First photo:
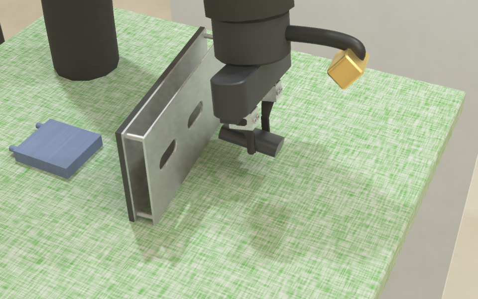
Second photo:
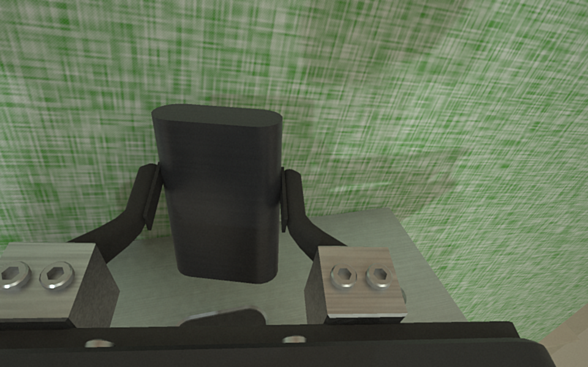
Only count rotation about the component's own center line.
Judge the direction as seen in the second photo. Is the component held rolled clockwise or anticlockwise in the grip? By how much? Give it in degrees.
Clockwise, 11°

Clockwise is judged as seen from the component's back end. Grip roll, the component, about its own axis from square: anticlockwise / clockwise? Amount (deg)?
Clockwise, 11°
